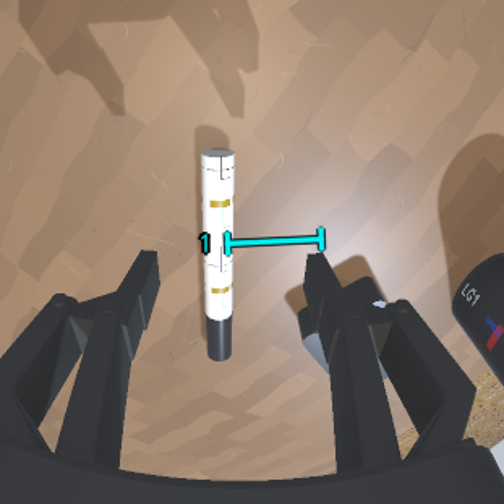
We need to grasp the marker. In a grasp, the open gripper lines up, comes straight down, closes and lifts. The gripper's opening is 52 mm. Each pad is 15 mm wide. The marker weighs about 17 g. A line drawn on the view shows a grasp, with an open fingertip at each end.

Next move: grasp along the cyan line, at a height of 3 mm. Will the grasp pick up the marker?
No
